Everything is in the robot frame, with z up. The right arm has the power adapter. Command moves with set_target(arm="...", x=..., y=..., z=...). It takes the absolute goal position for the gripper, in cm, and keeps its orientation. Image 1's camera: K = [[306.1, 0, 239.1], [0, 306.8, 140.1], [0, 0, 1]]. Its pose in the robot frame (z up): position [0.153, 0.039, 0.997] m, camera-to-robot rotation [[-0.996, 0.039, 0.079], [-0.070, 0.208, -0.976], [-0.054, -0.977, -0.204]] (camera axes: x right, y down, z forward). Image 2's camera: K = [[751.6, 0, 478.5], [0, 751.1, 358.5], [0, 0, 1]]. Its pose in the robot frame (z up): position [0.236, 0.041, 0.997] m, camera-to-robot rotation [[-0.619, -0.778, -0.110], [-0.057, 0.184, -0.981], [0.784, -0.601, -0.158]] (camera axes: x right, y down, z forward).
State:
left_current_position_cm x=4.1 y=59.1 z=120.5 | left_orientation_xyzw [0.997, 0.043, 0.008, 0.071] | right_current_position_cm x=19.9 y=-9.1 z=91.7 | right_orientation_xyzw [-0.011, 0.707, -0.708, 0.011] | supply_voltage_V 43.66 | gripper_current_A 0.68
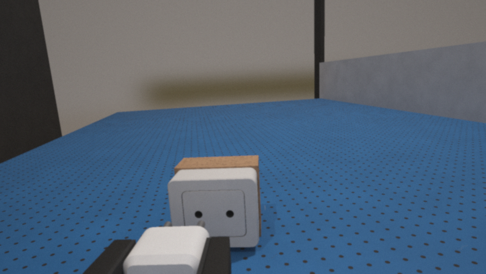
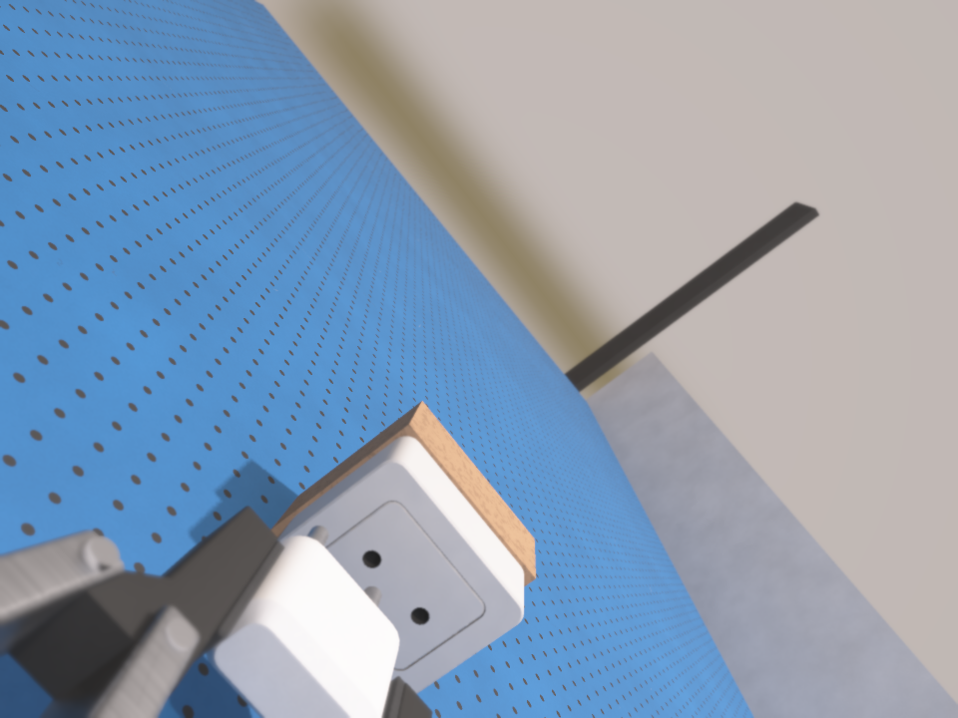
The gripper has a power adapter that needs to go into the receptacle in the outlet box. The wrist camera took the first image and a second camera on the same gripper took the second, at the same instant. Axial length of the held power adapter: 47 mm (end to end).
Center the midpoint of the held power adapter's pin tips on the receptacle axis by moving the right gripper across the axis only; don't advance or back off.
set_target(arm="right", x=18.4, y=-9.1, z=91.7)

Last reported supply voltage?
43.66 V
